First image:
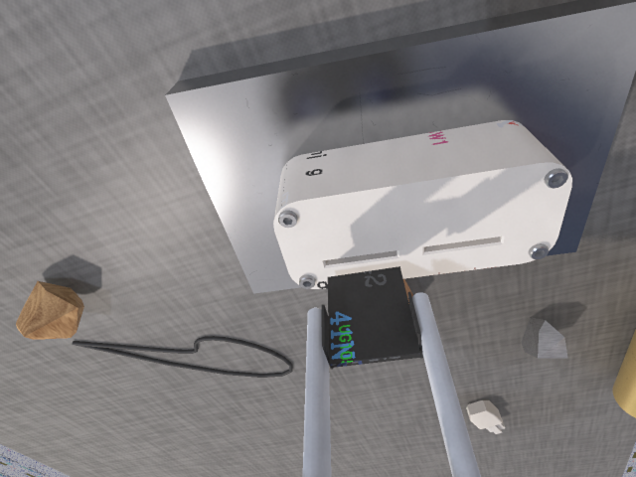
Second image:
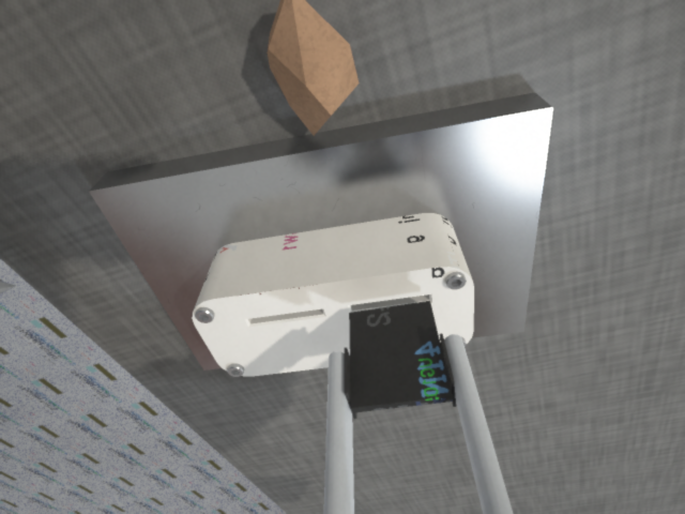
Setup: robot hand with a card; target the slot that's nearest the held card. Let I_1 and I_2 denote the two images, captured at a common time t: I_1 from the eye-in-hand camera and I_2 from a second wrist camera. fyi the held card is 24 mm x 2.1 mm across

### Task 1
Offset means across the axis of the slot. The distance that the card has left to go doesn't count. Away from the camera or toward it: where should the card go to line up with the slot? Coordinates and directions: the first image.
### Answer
Toward it
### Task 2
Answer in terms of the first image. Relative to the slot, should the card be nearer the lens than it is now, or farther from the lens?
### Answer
Nearer
